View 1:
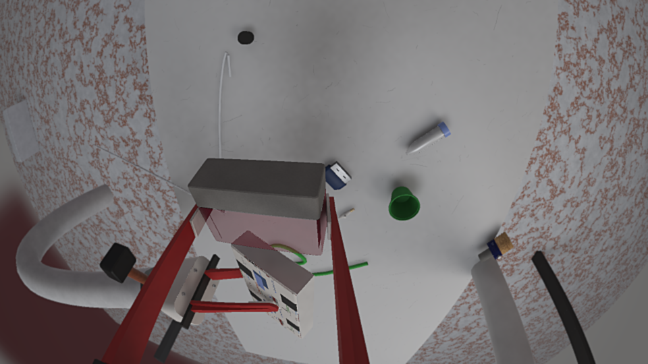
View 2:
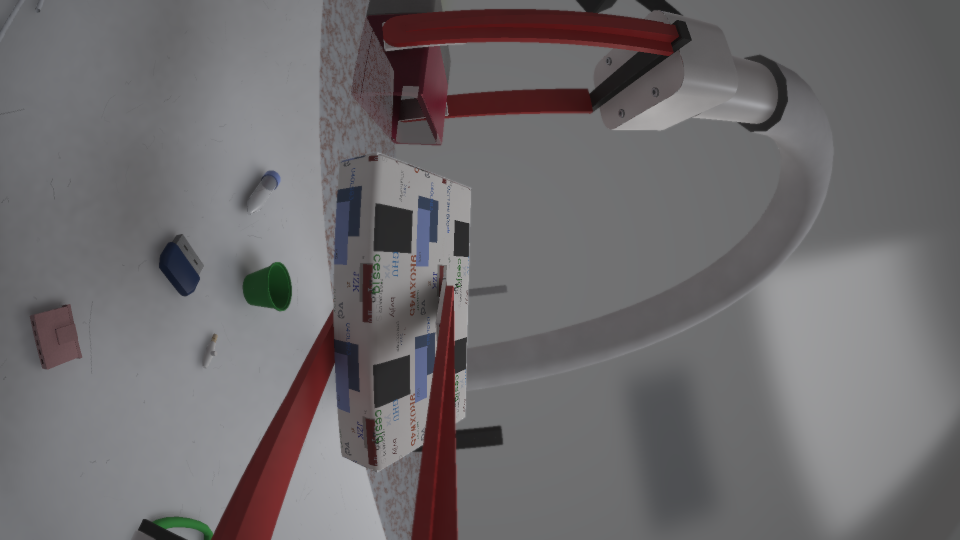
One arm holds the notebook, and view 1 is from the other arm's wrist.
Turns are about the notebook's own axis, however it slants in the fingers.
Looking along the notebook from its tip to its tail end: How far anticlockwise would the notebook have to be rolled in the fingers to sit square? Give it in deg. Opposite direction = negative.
27.1

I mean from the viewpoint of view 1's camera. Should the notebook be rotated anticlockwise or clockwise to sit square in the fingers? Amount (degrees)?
Anticlockwise, 27.1°

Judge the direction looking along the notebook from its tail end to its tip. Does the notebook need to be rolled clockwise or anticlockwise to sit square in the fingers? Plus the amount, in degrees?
Clockwise, 27.1°
